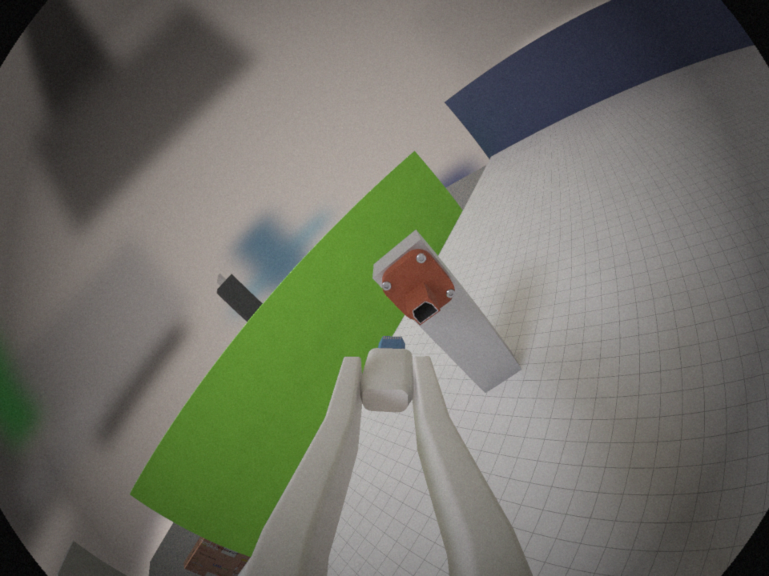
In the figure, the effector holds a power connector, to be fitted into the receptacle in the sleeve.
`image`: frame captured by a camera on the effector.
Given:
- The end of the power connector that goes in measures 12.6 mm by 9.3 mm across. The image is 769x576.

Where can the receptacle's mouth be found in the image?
(424,311)

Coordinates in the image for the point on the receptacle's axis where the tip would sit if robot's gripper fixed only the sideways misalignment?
(433,348)

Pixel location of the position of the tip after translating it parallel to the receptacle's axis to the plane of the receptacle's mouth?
(390,308)

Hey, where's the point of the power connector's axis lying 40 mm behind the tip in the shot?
(386,390)

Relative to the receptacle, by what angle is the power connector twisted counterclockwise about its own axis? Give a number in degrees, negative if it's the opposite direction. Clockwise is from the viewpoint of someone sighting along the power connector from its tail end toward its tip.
-41

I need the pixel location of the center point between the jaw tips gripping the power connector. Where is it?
(387,376)

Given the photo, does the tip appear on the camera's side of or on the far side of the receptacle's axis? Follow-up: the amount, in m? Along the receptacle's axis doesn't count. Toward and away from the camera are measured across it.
camera's side, 0.0061 m

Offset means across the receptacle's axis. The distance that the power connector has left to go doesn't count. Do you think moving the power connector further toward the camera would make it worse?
Yes

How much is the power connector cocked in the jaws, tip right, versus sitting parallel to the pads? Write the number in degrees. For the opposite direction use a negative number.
4

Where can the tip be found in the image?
(392,344)

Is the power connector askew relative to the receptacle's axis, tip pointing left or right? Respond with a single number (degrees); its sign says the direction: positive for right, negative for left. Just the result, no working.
2

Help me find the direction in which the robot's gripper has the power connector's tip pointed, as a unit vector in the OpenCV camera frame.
[0.08, -0.21, 0.97]

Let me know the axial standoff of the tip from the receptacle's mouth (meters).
0.0362 m

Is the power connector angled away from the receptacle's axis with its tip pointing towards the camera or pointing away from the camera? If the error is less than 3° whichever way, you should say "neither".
away
